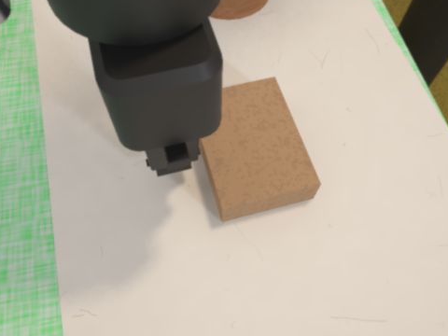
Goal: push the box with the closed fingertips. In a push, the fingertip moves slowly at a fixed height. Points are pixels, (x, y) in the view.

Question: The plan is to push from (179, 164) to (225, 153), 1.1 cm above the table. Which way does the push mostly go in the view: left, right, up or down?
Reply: right

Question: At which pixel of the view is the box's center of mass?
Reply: (249, 146)

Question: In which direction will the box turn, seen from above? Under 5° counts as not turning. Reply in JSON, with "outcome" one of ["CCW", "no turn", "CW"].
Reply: {"outcome": "no turn"}
